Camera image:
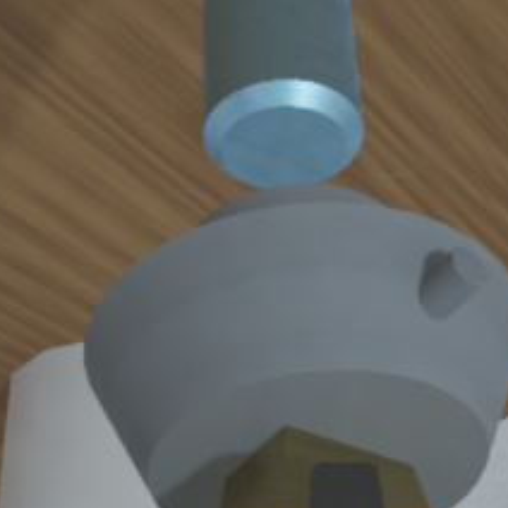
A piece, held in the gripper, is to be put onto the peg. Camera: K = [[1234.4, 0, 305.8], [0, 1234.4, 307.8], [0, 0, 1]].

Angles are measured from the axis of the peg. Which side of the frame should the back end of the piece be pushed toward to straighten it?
Left
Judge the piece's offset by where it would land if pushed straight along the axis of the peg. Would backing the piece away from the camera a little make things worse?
No
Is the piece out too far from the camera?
No
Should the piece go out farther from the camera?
Yes
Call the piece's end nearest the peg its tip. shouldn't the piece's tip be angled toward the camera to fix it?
yes
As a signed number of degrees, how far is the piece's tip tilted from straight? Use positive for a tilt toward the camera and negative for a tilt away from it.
-5°
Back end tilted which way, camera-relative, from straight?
Toward the camera.
